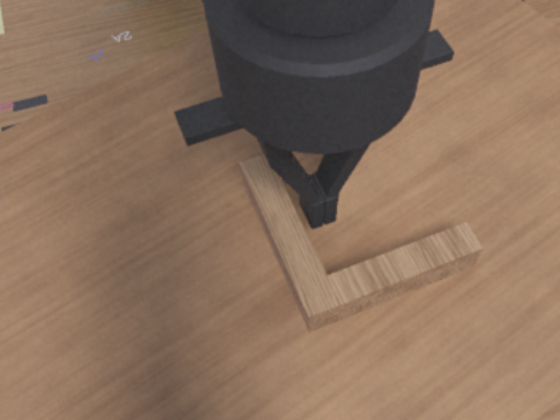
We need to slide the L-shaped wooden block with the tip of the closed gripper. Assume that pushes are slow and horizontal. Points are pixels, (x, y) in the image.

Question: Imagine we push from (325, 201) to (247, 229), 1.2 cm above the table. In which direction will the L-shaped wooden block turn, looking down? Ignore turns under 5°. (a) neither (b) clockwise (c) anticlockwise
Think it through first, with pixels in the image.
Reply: In the image, it goes mostly left.
The center of mass is at (338, 253).
The push's line passes above the center of mass.
Pushing left, above the center of mass, turns it counterclockwise.
Answer: c
